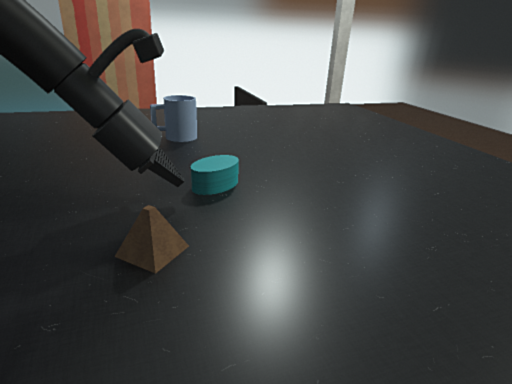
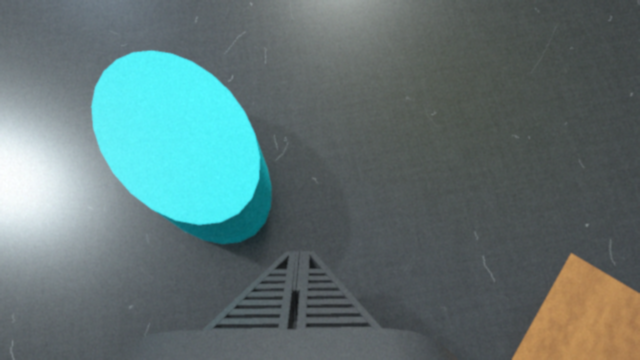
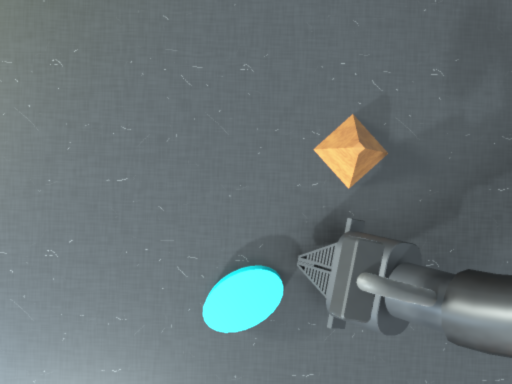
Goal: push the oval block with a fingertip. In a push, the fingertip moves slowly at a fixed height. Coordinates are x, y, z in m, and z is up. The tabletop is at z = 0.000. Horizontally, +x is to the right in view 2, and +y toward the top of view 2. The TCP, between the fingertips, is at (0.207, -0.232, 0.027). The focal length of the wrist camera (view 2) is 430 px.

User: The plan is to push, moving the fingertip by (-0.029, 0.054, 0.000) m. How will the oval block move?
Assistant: It slides, and turns counterclockwise by about 15° (seen from above).

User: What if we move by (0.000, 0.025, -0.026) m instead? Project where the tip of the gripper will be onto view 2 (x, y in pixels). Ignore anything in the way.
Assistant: (304, 218)

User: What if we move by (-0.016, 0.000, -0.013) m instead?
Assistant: (263, 270)

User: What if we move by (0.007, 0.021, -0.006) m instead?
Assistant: (318, 215)
